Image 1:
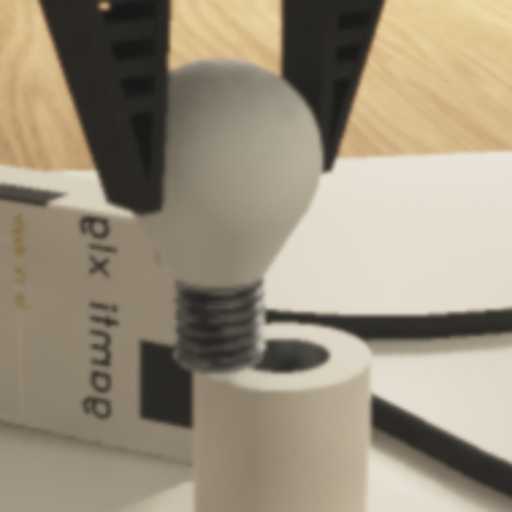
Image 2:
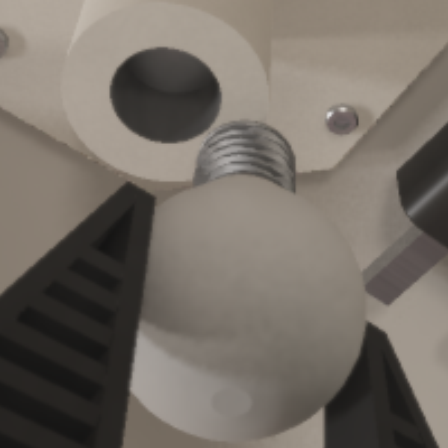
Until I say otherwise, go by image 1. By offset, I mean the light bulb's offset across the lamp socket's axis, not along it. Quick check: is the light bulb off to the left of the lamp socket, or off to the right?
It's off to the left.
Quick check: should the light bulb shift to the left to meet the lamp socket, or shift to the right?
It should shift to the right.
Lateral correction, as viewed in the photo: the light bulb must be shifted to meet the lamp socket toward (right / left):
Right
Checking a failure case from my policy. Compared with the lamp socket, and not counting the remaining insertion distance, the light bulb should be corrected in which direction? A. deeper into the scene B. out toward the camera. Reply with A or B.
A
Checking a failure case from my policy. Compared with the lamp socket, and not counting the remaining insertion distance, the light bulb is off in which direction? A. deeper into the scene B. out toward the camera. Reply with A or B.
B
